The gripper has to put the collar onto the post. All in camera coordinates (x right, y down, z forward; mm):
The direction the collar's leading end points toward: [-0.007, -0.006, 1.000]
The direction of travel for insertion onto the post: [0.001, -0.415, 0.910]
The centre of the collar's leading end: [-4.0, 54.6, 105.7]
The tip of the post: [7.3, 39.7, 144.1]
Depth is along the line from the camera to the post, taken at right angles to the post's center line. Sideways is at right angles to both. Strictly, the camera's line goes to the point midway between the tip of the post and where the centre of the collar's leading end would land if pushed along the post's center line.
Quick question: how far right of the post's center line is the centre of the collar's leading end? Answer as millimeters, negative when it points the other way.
-11.1
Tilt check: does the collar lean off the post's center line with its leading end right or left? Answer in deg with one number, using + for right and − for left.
-1
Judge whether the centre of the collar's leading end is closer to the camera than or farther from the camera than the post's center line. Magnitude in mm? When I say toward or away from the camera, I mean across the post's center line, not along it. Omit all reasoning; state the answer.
closer, 2.5 mm
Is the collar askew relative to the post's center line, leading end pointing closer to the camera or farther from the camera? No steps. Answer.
farther
